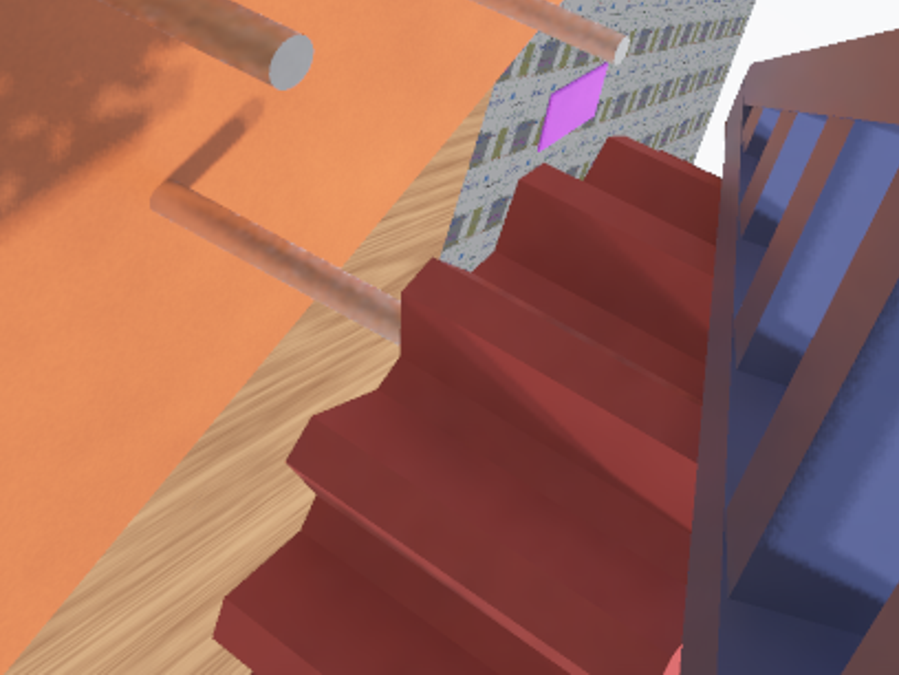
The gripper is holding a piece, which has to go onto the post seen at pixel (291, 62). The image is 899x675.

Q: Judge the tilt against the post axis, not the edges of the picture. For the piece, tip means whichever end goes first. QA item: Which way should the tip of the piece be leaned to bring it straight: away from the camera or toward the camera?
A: The tip should be leaned 7° toward the camera.

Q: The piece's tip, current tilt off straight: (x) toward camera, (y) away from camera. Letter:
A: y

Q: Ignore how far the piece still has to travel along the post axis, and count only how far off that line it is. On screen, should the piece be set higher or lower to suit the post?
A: higher
